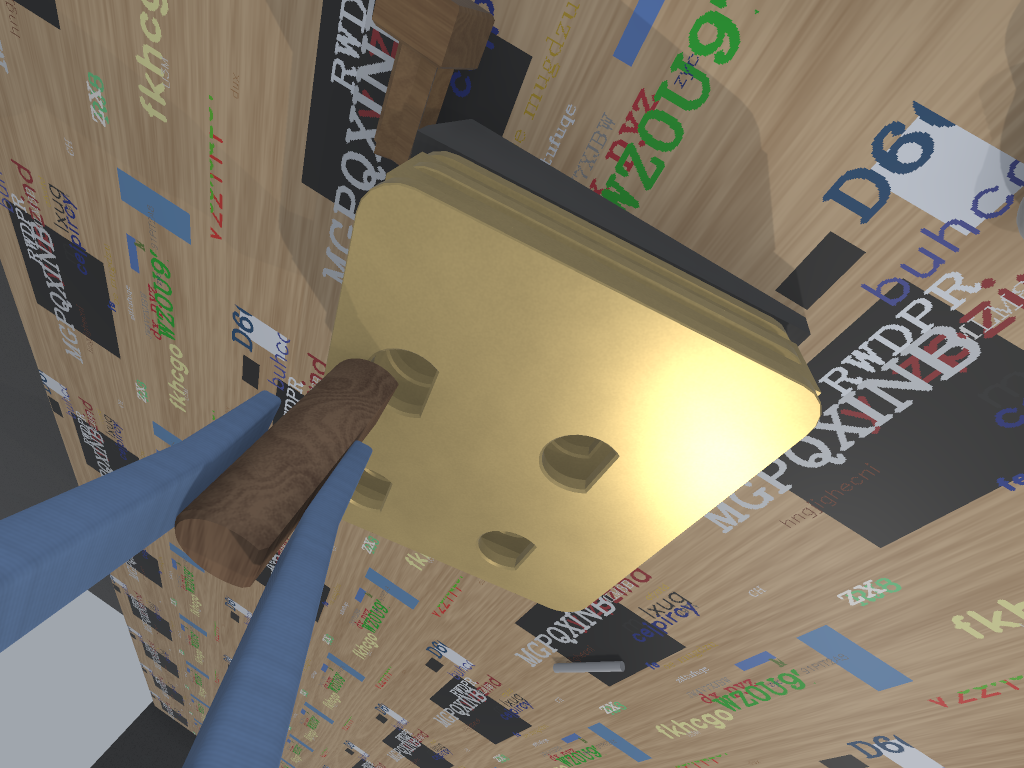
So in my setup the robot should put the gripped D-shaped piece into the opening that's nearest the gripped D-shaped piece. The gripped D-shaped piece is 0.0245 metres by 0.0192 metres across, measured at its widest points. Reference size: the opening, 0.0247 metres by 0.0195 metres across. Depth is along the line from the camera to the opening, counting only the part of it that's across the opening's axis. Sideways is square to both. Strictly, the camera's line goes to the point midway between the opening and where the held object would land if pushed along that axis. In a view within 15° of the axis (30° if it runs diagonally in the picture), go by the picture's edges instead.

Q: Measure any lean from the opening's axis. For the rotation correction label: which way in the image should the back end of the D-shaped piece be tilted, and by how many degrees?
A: Right, 4°
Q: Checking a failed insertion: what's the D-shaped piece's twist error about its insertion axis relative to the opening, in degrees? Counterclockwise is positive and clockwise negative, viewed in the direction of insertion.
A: -7°
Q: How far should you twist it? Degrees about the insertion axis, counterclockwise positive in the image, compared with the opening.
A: +7
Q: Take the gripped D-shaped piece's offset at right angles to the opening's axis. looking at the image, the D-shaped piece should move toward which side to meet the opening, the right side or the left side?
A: the right side
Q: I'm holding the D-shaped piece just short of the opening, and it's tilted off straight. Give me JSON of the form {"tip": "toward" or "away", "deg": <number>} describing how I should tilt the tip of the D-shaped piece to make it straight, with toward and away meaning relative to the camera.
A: {"tip": "toward", "deg": 2}
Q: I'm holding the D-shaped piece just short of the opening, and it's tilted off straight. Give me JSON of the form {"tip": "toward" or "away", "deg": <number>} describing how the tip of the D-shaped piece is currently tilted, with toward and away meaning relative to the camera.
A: {"tip": "away", "deg": 2}
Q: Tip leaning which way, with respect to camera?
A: Away from the camera.
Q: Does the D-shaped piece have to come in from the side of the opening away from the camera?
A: Yes
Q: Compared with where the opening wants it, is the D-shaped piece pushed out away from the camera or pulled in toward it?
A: Pushed out
